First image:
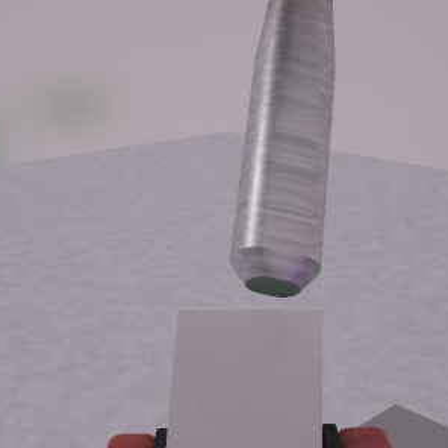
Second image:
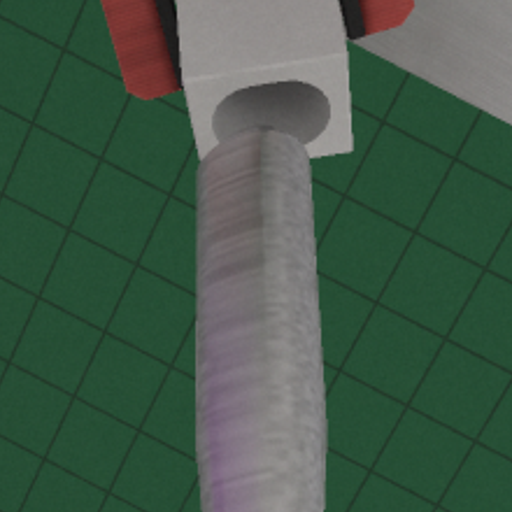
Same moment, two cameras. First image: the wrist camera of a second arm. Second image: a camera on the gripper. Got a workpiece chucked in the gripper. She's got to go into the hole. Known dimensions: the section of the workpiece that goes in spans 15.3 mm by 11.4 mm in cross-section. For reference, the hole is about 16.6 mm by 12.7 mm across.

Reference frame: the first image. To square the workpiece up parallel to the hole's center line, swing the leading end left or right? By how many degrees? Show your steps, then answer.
Leading end at (272, 287)
50 mm back along its center line: (296, 48)
If it were straight, that would be at (280, 50)
The difference has a component of 16.0 px right
At about 5.28 px/mm, that's 16.0 / 5.28 = 3.0 mm
Its rear end leans asin(3.0 / 50) = 3° that way, so its leading end points left
=> 3° right
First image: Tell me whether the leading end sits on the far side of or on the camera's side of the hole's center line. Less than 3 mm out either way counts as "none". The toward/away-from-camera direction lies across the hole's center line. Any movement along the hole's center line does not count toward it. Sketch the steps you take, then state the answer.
The first image: leading end at (272, 287), hole at (254, 330)
The second image: leading end at (252, 146), hole at (271, 118)
Let g be the gap along the axis, d the offset away from the first image's camera, and s the offset to the right in the first image
s ≈ 2.8 mm
In the first image it looks 7.1 mm out along the axis: 0.92 g - 0.38 d = 7.1
In the second image it looks 3.2 mm out along the axis: 0.69 g + 0.72 d + 0.07 s = 3.2
Solving: g = 6.8 mm, d = -2.3 mm
=> none
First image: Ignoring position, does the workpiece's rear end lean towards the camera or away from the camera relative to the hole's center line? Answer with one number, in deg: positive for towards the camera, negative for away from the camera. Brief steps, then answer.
Leading end at (272, 287)
50 mm back along its center line: (296, 48)
If it were straight, that would be at (280, 50)
The difference has a component of 2.7 px towards the camera
At about 3.87 px/mm, that's 2.7 / 3.87 = 0.7 mm
Its rear end leans asin(0.7 / 50) = 1° that way, so its leading end points away from the camera
=> 1
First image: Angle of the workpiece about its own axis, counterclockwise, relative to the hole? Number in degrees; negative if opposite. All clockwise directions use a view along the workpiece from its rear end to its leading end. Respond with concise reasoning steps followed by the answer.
Across its leading end, its midline runs from (246, 281) to (299, 292)
Matched to the hole, that would run from (245, 285) to (300, 288)
So it's rolled about 21° counterclockwise
=> 21
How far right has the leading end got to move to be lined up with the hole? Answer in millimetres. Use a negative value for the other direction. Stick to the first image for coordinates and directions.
-2.8
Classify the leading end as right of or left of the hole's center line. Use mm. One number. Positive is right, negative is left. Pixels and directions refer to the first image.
2.8
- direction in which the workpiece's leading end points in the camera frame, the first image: [-0.13, 0.92, -0.37]
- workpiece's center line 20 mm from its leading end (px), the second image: (255, 262)
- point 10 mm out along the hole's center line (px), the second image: (278, 171)
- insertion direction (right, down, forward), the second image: [-0.06, -0.86, 0.51]
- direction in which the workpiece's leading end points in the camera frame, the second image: [0.00, -0.86, 0.51]
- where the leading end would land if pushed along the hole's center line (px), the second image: (248, 111)
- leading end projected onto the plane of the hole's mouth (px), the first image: (271, 325)
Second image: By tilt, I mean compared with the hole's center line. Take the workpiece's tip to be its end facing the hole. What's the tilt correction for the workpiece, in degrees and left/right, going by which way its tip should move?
4° left
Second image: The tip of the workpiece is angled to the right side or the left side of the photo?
It is angled to the right side.
